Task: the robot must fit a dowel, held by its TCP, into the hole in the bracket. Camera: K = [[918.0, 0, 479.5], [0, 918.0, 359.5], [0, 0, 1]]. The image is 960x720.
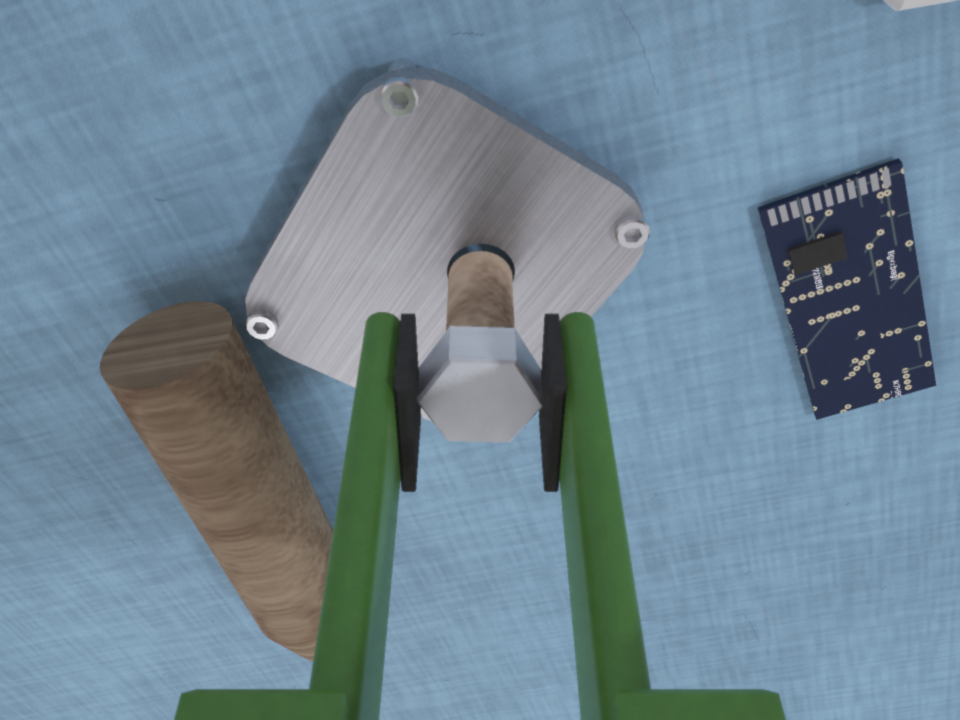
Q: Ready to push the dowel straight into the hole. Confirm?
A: Yes. It's lined up and straight, so slide it straight in.
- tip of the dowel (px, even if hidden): [480, 273]
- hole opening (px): [480, 272]
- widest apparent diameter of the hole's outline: 68 px
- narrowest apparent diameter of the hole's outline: 56 px
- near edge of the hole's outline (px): [480, 243]
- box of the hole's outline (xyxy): [447, 243, 514, 299]
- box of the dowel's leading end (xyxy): [456, 253, 504, 292]
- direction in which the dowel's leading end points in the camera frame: [0.00, -0.64, 0.77]
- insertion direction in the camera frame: [0.00, -0.64, 0.77]
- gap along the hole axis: 0 mm
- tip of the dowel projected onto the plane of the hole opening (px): [480, 273]
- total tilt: 0°
